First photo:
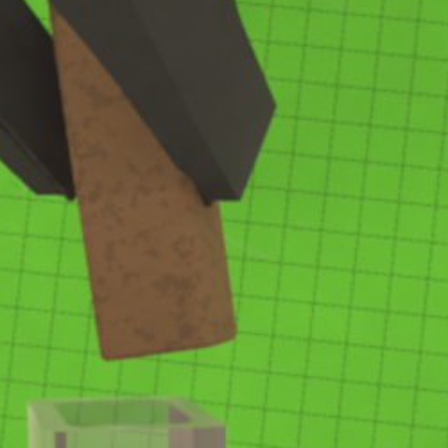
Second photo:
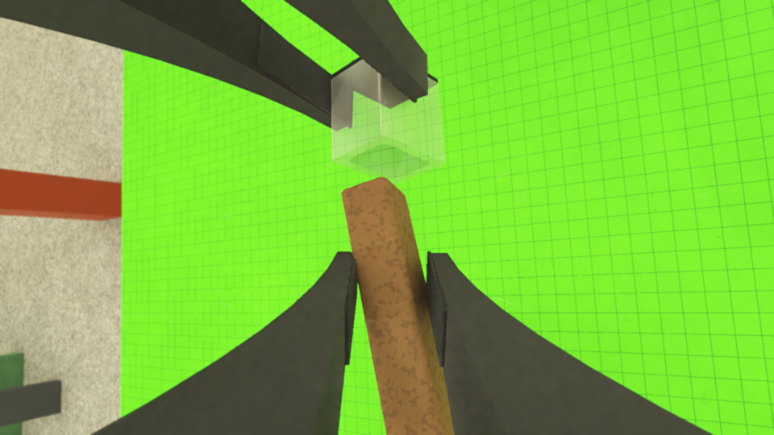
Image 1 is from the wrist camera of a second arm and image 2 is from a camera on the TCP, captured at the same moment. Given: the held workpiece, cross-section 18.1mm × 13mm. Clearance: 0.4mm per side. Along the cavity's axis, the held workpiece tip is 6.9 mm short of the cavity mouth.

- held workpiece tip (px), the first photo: [172, 350]
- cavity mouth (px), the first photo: [120, 411]
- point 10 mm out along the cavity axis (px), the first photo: [119, 323]
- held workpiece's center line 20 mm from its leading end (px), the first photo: [147, 173]
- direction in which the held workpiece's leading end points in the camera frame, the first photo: [0.15, 0.99, 0.08]
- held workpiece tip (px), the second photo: [374, 192]
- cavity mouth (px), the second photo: [389, 162]
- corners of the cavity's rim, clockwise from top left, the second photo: [345, 160], [383, 142], [432, 163], [394, 179]
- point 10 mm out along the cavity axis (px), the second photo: [391, 197]
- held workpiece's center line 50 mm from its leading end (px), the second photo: [414, 386]
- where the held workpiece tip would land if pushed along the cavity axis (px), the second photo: [373, 169]
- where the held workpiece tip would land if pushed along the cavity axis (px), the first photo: [172, 410]

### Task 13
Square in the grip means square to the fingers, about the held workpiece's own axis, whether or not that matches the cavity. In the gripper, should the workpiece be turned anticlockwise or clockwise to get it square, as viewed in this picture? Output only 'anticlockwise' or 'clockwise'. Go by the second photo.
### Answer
clockwise

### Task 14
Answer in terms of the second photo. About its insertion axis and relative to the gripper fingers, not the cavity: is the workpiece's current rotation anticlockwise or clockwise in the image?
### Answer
anticlockwise

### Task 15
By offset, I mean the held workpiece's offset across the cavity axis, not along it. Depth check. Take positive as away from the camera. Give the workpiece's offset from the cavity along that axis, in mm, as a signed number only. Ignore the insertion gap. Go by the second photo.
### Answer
+4

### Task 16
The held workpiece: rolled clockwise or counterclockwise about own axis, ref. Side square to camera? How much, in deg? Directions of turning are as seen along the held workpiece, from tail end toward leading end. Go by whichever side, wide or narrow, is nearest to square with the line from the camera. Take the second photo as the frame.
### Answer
counterclockwise, 17°

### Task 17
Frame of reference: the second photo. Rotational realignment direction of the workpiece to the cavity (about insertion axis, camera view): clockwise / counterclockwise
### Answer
counterclockwise

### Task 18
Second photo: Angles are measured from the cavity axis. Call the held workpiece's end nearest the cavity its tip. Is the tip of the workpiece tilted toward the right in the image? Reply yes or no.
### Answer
no

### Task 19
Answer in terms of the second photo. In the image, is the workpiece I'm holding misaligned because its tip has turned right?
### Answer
No

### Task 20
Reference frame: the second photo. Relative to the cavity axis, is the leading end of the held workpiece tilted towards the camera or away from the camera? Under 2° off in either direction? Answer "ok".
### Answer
ok

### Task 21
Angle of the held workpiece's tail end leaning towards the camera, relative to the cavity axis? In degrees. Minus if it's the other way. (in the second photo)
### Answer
+1

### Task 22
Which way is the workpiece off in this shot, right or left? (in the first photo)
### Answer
It's off to the right.

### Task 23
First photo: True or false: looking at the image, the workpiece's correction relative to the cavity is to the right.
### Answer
False

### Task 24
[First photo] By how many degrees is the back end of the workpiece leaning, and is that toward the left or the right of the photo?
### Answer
8°, toward the left.
